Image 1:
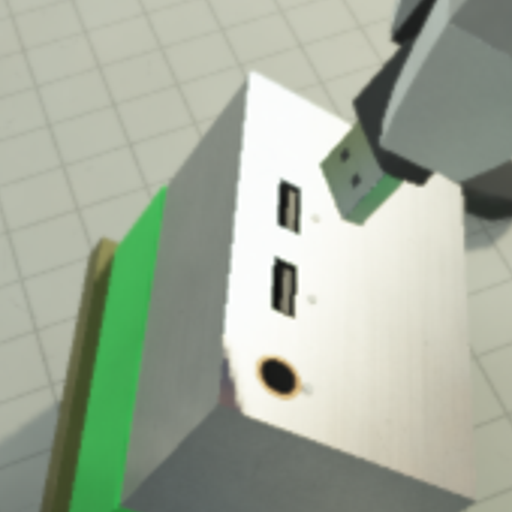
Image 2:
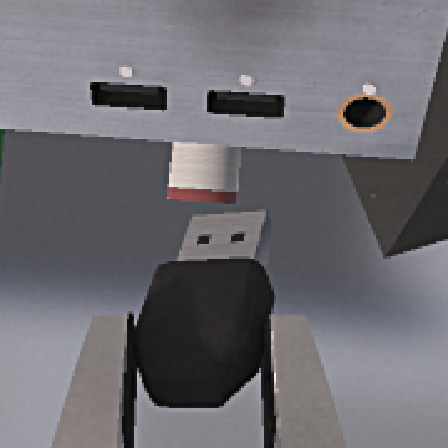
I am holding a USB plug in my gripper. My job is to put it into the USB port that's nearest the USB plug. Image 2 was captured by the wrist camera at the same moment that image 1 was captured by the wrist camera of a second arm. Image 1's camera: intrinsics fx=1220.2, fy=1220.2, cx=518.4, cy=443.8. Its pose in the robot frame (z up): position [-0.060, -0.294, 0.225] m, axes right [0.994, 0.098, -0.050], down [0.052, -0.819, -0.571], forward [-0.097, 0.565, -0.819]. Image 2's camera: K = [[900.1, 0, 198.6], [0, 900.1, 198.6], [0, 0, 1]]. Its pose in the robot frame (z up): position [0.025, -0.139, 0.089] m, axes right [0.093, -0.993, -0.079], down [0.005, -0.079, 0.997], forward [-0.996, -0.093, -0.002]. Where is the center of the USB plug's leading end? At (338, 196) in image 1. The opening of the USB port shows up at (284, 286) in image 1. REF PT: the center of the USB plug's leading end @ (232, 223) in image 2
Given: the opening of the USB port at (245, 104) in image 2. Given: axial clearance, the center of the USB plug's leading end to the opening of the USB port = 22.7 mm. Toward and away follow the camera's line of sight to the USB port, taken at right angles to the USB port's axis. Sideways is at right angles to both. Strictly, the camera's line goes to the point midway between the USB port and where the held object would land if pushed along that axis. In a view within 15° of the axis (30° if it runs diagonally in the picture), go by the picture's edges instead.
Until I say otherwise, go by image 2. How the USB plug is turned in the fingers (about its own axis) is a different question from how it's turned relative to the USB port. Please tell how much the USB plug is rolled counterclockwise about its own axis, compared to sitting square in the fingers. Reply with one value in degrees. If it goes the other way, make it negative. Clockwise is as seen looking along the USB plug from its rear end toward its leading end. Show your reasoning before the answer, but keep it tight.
Across its leading end, its midline runs from (195, 225) to (271, 220)
Square in the fingers, that would run from (193, 216) to (272, 229)
So it's rolled about 18° counterclockwise
Answer: 18
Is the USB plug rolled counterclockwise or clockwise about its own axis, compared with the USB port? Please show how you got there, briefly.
Across its leading end, its midline runs from (195, 225) to (271, 220)
Matched to the USB port, that would run from (193, 216) to (272, 229)
So it's rolled about 19° counterclockwise
Answer: counterclockwise
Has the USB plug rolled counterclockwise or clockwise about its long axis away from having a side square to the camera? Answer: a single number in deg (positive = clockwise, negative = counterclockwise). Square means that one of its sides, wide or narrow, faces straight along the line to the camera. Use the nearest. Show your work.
Across its leading end, its midline runs from (195, 225) to (271, 220)
Square to the camera, that would run from (194, 211) to (271, 234)
So it's rolled about 28° counterclockwise
Answer: -28
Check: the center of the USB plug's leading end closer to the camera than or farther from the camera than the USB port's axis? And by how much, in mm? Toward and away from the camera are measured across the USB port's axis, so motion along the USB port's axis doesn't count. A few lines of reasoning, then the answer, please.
Image 2: leading end at (232, 223), USB port at (245, 104)
Image 1: leading end at (338, 196), USB port at (284, 286)
Let g be the gap along the axis, d the offset away from image 2's camera, and s the offset to the right in image 2
s ≈ 0.0 mm
In image 2 it looks 17.7 mm out along the axis: 0.67 g + 0.75 d = 17.7
In image 1 it looks 16.2 mm out along the axis: 0.76 g - 0.28 d - 0.59 s = 16.2
Solving: g = 22.6 mm, d = 3.4 mm
Answer: 3.4 mm farther
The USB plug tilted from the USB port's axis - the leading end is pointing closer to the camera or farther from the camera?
farther
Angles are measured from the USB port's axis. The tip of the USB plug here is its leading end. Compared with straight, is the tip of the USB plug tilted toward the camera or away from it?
The tip is tilted 4° away from the camera.
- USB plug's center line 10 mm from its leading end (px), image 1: (378, 153)
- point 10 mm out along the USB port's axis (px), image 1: (315, 252)
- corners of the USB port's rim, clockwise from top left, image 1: (272, 253), (299, 265), (295, 320), (268, 309)
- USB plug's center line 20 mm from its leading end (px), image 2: (203, 325)
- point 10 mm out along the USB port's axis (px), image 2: (241, 147)
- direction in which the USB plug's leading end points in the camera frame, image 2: [0.23, -0.67, 0.71]
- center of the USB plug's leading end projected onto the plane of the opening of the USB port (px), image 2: (243, 120)
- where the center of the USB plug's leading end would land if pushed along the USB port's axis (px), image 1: (265, 277)
